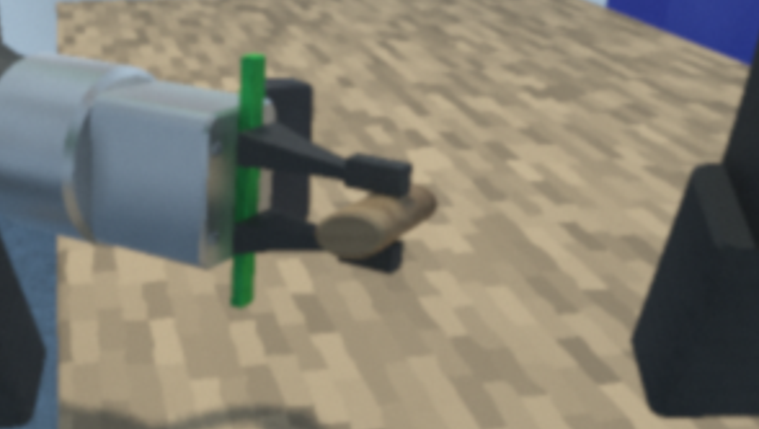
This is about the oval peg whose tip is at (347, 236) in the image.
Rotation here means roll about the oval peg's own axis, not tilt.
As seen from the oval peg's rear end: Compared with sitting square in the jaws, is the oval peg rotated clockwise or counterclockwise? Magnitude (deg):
13 deg clockwise
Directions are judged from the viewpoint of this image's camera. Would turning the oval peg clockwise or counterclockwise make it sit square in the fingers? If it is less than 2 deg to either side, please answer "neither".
clockwise
